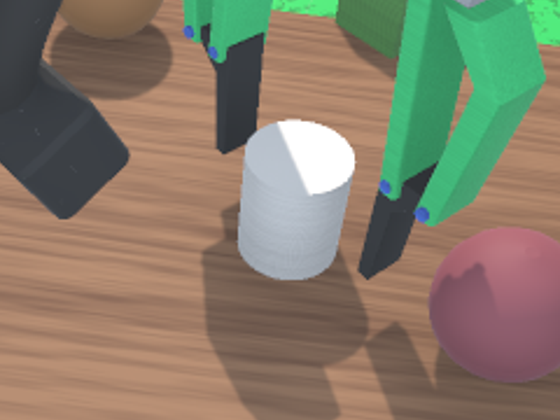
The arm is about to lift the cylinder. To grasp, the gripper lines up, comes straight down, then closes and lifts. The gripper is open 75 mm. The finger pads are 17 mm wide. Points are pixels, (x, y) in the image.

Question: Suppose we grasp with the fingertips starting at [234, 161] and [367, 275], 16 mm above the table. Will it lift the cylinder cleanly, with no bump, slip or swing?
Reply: Yes
